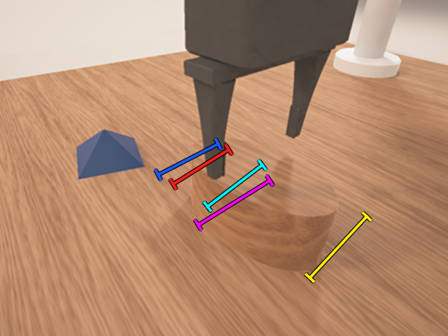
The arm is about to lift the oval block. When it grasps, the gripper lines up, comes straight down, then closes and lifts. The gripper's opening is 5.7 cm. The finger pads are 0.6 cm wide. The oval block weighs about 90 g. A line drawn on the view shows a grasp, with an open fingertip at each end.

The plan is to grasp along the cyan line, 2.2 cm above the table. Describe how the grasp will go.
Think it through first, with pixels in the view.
Open fingertips: (207, 206) and (262, 165)
Way in: clear.
The fingers overlap it by 1.8 cm from their tips.
Width at the pads: 4.9 cm
Once gripped, the pads press on it about 10° from head-on.
Weight: about 90 g
Center of mass: (253, 197), 1.4 cm horizontally from the middle of where it's gripped
The pads can hold that.
Answer: It's held firmly, and lifts cleanly.
